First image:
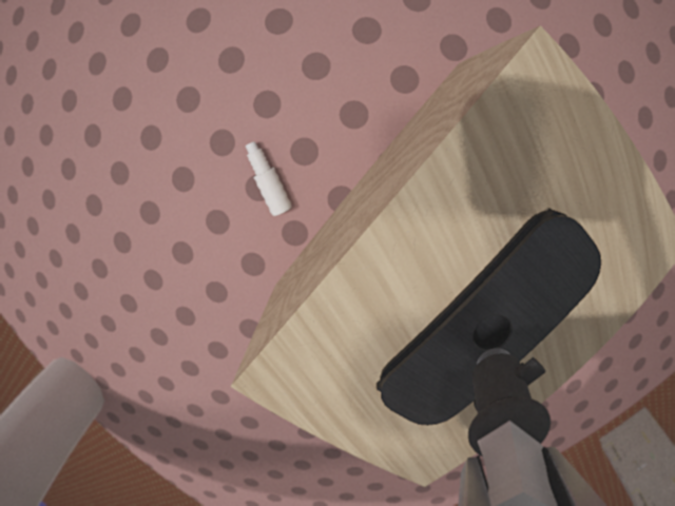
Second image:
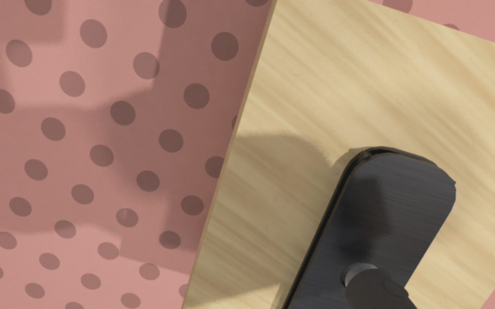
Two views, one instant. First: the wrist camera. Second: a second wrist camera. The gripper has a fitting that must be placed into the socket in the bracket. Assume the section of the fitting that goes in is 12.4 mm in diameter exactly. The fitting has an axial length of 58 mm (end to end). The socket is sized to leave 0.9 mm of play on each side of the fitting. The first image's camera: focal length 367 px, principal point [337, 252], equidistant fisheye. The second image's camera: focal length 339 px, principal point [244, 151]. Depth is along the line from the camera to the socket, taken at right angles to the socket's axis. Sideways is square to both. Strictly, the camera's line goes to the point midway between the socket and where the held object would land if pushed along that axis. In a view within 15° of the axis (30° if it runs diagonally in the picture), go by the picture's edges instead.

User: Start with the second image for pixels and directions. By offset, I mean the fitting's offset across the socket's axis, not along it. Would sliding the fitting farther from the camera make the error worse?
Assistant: No
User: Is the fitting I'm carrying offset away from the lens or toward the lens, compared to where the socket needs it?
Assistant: It's offset toward the lens.
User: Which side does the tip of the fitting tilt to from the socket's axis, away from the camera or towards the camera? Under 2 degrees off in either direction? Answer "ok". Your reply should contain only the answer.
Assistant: ok
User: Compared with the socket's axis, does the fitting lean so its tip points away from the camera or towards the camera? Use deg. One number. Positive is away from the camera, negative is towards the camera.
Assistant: 0
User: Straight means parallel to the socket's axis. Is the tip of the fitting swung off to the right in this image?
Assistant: No.
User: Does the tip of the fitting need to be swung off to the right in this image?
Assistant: Yes.
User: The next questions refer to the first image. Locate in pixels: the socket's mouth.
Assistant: [492, 333]
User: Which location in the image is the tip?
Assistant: [494, 362]
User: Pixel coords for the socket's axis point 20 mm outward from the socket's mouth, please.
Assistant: [512, 369]
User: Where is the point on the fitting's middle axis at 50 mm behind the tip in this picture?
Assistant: [520, 486]
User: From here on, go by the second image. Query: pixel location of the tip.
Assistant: [362, 278]
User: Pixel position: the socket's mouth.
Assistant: [360, 278]
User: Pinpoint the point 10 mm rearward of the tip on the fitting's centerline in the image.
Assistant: [375, 299]
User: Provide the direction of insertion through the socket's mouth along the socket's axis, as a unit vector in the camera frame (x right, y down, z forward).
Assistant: [0.05, -0.36, 0.93]
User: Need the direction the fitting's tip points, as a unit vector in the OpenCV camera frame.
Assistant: [-0.09, -0.29, 0.95]
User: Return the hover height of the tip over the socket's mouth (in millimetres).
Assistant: 7.2 mm
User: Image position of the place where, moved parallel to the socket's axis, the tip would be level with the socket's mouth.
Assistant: [356, 264]
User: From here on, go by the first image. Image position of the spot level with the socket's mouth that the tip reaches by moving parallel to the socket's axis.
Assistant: [488, 350]
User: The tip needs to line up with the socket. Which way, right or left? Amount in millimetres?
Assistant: right, 4.2 mm
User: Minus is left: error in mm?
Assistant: -4.2 mm
